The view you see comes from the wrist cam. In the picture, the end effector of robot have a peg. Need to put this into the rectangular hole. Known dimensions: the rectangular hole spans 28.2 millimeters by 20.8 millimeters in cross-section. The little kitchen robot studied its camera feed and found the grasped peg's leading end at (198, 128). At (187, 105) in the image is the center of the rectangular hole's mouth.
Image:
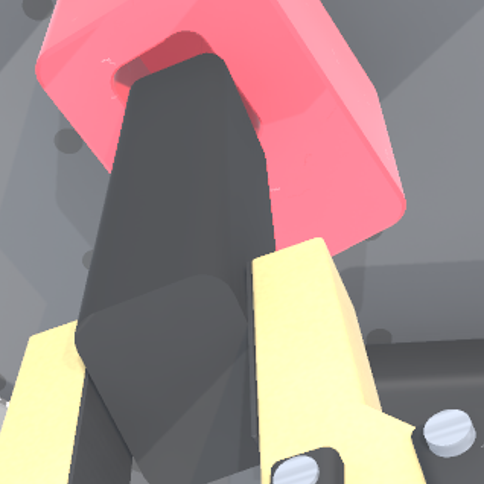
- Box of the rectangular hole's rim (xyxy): [104, 24, 268, 181]
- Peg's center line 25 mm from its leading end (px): (196, 175)
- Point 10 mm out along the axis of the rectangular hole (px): (186, 129)
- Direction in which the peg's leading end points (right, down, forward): [-0.01, -0.36, 0.93]
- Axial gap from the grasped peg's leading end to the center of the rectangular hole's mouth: 5.3 mm
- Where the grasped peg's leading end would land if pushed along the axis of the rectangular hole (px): (198, 116)
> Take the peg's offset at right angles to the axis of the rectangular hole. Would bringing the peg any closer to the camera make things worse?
No
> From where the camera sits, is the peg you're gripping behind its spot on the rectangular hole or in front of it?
Behind
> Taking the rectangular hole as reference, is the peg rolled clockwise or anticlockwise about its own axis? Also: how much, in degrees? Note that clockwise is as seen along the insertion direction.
10 degrees clockwise
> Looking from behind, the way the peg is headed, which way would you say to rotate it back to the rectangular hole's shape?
Counterclockwise.
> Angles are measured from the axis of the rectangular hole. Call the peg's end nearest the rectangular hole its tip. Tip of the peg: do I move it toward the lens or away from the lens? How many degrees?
Toward the lens, 8°
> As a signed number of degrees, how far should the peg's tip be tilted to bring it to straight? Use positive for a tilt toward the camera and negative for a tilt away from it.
+8°
